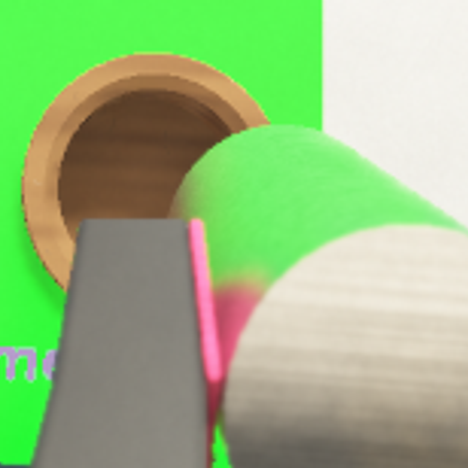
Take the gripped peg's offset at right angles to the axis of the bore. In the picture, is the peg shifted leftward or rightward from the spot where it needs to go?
It's shifted rightward.

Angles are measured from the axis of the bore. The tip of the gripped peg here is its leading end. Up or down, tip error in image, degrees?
Up 11°

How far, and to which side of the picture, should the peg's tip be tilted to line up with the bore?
2° to the left

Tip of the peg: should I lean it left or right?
Left.

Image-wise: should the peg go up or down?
Up
